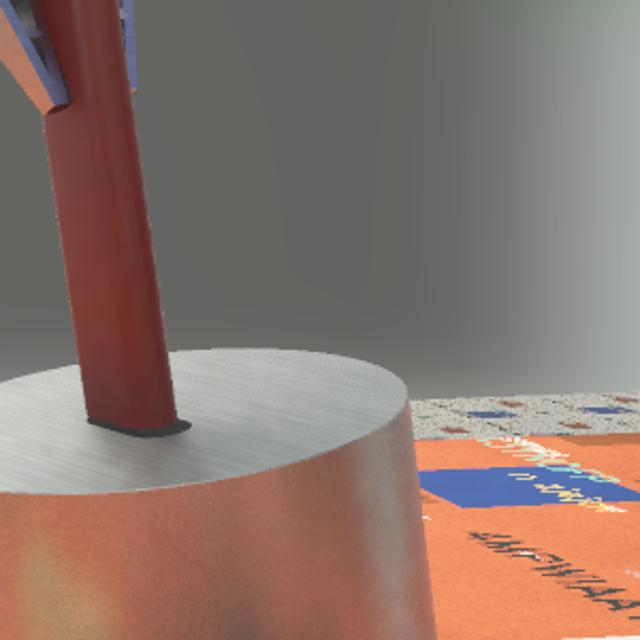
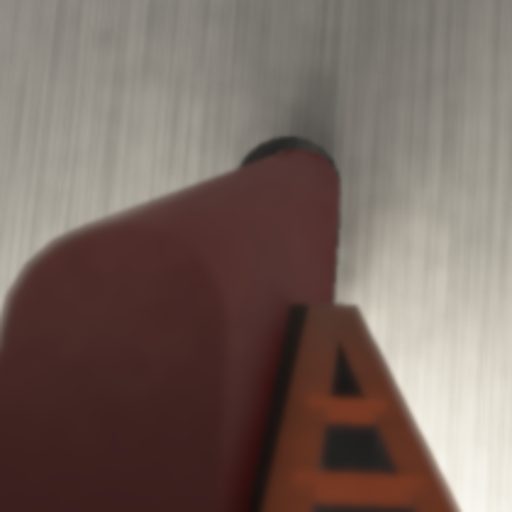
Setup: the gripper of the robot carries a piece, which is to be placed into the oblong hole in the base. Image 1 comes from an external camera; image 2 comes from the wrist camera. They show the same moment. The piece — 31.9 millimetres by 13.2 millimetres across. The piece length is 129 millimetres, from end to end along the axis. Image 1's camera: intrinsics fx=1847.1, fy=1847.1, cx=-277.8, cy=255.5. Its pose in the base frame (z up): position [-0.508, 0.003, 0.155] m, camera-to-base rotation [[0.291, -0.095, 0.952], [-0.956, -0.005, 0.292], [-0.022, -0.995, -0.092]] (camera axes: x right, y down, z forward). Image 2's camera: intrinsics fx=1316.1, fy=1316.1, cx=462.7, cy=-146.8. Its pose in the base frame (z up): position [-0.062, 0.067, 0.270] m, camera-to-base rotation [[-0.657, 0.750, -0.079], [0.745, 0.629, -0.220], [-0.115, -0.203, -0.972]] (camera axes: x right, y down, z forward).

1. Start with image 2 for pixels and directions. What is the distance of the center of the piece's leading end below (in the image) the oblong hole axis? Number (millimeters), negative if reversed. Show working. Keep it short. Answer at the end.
Leading end at (292, 256), oblong hole at (282, 254)
Gap along the axis ≈ 2.1 mm
Pushed straight in, it lands at (294, 254)
Its miss has a component of 0.3 px toward the bottom of the picture
Scale that way ≈ 6.77 px/mm
Offset = 0.3 / 6.77 = 0.0 mm
=> 0.0
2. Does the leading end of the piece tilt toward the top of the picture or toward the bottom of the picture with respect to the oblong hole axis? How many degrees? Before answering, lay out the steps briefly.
Leading end at (292, 256)
50 mm back along its center line: (255, 305)
If it were straight, that would be at (255, 301)
The difference has a component of 3.9 px toward the bottom of the picture
At about 9.12 px/mm, that's 3.9 / 9.12 = 0.4 mm
Its back end leans asin(0.4 / 50) = 0° that way
=> 0 degrees
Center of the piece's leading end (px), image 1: (131, 416)
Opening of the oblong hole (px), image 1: (137, 422)
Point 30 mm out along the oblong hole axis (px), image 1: (122, 312)
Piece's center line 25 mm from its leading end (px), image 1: (117, 325)
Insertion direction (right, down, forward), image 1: [0.17, 0.97, 0.15]
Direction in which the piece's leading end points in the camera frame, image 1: [0.17, 0.98, 0.14]
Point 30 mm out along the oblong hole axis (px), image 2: (260, 278)
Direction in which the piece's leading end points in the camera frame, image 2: [-0.04, 0.19, 0.98]
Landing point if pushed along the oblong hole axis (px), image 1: (132, 424)
